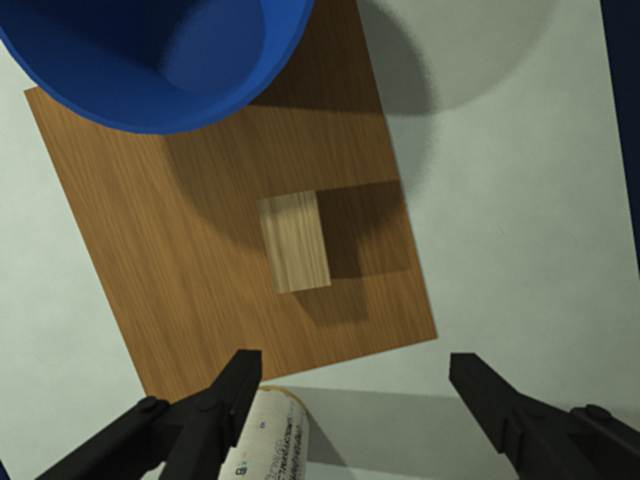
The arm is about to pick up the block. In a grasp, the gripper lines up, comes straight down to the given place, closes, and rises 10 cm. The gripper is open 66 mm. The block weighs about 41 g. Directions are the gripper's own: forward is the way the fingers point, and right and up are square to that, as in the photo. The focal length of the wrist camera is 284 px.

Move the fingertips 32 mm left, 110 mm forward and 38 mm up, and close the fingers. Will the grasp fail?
No.

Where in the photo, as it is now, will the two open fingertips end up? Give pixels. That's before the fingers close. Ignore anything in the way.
(251, 226) and (342, 226)

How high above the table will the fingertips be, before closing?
7 mm
